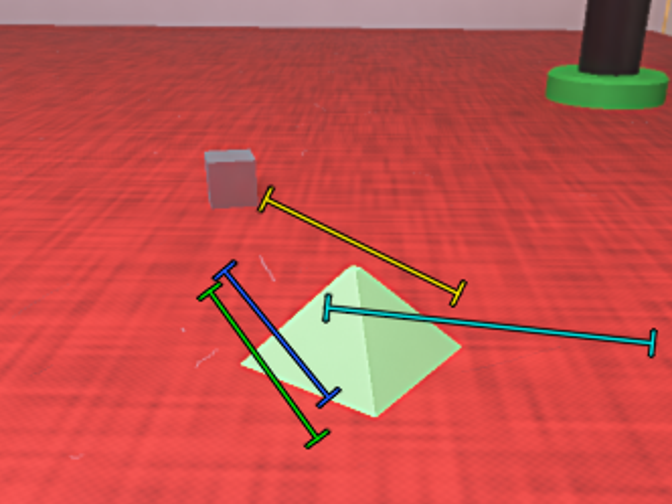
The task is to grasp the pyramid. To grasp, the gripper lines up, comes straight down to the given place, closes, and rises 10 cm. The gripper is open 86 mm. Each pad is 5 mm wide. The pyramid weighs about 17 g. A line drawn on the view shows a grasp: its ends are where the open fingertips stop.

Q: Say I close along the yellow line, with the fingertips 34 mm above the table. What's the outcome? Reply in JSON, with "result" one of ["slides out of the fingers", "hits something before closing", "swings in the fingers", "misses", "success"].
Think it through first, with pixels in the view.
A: Open fingertips: (265, 199) and (458, 293)
Way in: clear.
Between the pads: nothing. They close 7 mm short of it.
Answer: {"result": "misses"}
